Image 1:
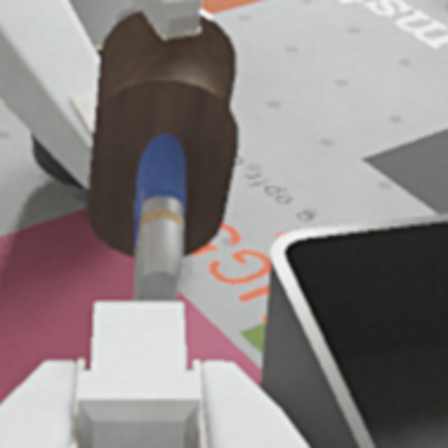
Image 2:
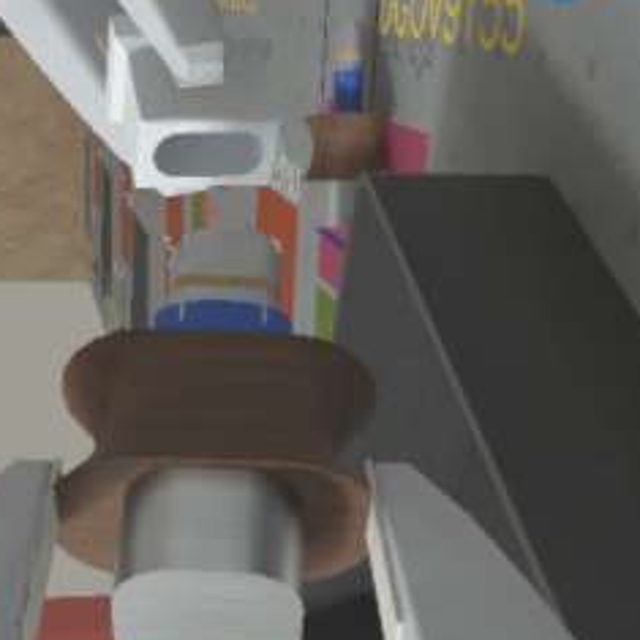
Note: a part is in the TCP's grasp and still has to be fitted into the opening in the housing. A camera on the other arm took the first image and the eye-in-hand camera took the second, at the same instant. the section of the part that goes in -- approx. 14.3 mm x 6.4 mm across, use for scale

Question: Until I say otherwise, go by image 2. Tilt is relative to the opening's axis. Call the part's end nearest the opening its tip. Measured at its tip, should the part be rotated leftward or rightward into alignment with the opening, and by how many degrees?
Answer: Leftward, 12°
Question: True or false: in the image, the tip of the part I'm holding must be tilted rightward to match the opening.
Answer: False
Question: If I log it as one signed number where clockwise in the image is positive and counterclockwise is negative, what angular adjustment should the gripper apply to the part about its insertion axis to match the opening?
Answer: 6°
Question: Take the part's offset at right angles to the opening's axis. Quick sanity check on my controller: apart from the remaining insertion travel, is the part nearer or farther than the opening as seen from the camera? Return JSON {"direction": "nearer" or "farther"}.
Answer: {"direction": "farther"}
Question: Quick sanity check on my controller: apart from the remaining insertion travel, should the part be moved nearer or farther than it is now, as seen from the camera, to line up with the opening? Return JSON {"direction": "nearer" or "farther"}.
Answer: {"direction": "nearer"}
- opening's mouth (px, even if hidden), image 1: (138, 359)
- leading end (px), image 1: (157, 297)
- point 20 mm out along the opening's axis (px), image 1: (139, 278)
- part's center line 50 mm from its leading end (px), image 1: (163, 86)
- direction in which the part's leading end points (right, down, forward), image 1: [-0.01, 0.77, -0.63]
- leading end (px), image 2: (227, 243)
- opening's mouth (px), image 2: (209, 154)
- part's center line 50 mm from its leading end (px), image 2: (210, 556)
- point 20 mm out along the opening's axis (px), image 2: (234, 253)
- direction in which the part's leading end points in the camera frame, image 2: [0.02, -0.78, 0.62]
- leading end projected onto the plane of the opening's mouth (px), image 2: (208, 170)
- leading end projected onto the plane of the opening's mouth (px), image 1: (158, 360)
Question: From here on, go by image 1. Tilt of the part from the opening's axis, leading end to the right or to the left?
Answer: left
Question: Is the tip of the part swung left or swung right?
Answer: It's swung left.
